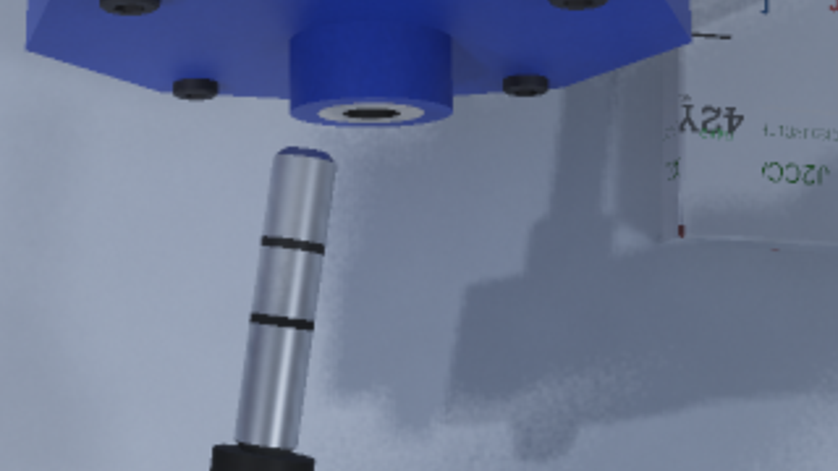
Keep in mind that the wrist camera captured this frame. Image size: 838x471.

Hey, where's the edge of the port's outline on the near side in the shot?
(372, 107)
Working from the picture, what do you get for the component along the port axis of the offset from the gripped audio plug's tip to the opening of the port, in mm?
6.8 mm
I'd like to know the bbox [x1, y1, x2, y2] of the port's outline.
[342, 107, 400, 118]
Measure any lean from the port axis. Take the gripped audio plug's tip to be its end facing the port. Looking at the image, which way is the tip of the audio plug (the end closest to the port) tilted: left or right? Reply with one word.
right
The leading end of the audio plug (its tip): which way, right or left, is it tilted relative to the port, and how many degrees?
Right, 8.5°
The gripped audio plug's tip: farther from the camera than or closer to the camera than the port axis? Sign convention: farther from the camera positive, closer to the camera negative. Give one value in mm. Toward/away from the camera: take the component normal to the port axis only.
-16.0
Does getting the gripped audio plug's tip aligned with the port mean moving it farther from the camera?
Yes
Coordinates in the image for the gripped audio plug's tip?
(306, 151)
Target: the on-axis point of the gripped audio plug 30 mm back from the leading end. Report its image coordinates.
(264, 452)
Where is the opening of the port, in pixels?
(371, 113)
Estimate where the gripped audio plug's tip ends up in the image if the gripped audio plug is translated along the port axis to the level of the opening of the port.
(306, 84)
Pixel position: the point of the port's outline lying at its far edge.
(370, 118)
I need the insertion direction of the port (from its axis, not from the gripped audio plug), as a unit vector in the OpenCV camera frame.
[-0.01, -1.00, -0.01]
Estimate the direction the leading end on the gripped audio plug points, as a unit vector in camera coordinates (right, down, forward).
[0.14, -0.99, -0.01]
